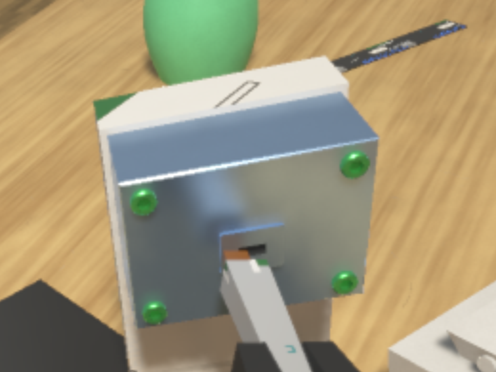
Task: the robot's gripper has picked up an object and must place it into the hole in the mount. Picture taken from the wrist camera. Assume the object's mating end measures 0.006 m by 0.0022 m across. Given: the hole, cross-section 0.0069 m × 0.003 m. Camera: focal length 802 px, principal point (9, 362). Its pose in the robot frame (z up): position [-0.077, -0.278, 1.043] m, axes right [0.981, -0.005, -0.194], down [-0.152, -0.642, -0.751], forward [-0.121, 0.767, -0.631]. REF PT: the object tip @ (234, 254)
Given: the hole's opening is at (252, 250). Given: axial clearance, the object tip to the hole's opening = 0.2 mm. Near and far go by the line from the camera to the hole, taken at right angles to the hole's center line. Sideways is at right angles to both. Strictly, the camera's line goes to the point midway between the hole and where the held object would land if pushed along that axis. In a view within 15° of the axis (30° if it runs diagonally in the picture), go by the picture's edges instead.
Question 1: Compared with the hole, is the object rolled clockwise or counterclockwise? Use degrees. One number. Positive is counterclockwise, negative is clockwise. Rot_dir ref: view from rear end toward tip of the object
-10
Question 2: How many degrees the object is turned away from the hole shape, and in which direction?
10° clockwise
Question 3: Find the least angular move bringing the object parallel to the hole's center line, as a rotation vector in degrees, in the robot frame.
[1, 0, 0]
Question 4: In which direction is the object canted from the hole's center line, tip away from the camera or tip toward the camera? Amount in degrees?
1° away
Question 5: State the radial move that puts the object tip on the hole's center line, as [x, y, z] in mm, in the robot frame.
[4.6, 0.0, 0.1]
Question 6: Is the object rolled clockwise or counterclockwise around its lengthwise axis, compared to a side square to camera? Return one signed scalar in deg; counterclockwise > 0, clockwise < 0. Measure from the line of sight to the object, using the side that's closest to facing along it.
-27
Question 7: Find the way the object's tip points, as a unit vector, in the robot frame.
[0.00, 1.00, -0.01]
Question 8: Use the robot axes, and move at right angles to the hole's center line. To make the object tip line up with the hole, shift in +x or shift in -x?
+x
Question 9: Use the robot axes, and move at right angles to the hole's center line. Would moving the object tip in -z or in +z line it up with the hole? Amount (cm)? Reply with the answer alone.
0.01 cm +z
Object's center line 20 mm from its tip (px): (252, 298)
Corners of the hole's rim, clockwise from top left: (238, 247), (265, 243), (265, 253), (238, 257)
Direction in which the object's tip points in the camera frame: [-0.01, -0.63, 0.77]
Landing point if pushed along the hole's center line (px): (234, 253)
